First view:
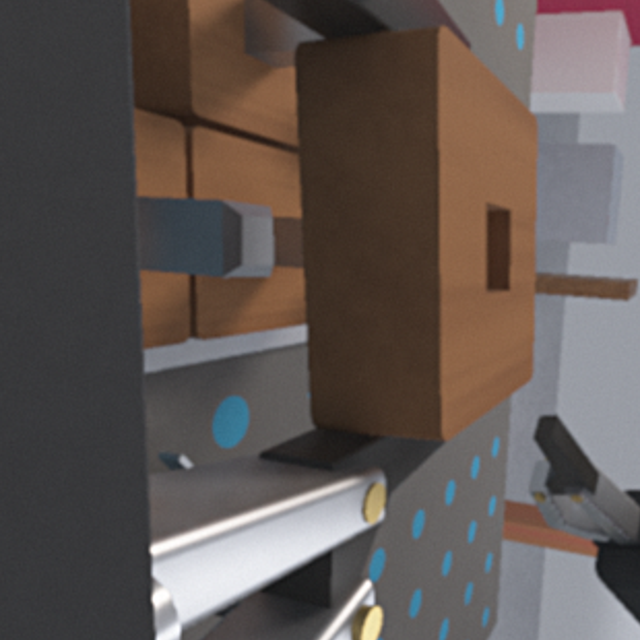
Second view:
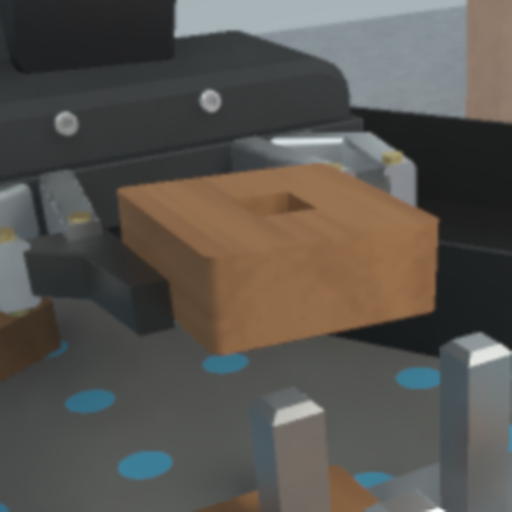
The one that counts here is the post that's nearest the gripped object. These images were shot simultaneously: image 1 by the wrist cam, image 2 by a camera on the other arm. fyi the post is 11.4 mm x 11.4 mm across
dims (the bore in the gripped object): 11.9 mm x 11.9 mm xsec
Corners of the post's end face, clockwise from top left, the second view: (260, 396), (293, 386), (310, 400), (276, 410)
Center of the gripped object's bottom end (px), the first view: (388, 249)
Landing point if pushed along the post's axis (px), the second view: (285, 398)
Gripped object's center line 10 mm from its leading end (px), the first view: (451, 249)
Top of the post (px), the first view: (258, 241)
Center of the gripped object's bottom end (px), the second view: (276, 292)
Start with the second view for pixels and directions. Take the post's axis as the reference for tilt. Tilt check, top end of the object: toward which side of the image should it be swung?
Left
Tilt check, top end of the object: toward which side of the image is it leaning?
Right
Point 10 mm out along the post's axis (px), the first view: (313, 244)
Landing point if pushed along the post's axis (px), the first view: (258, 241)
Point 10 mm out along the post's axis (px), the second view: (281, 353)
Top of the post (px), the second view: (285, 398)
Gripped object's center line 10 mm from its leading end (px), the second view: (274, 242)
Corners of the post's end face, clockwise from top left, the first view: (242, 215), (272, 218), (273, 265), (242, 264)
